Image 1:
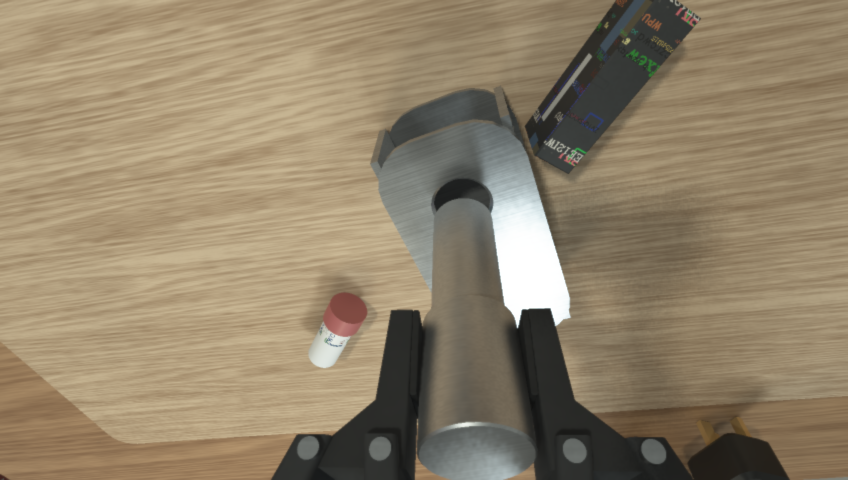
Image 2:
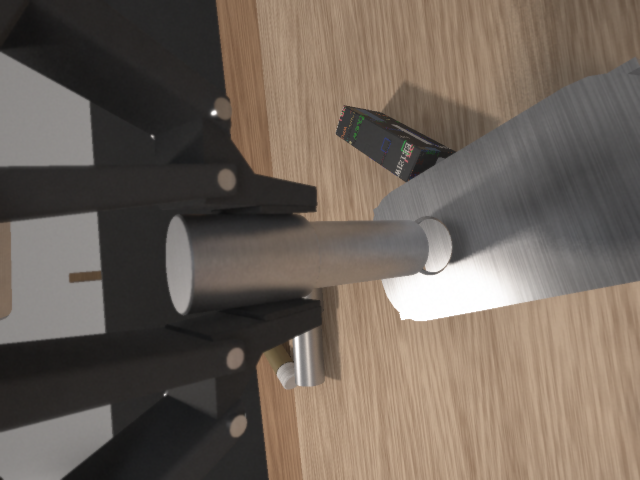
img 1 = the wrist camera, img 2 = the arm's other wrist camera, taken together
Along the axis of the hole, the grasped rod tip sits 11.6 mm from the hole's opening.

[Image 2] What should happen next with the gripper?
It's lined up and straight, so push it straight in.
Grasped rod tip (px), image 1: [462, 223]
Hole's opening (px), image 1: [462, 204]
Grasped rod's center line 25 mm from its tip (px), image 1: [465, 270]
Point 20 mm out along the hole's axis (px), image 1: [463, 237]
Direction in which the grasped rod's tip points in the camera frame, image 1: [0.03, -0.62, 0.78]
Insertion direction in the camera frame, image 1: [0.04, -0.61, 0.79]
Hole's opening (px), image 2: [427, 245]
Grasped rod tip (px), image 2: [406, 247]
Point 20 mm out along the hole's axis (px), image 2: [390, 248]
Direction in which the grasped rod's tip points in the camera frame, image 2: [0.82, -0.04, 0.57]
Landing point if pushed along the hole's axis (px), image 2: [427, 245]
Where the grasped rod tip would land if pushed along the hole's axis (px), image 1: [462, 205]
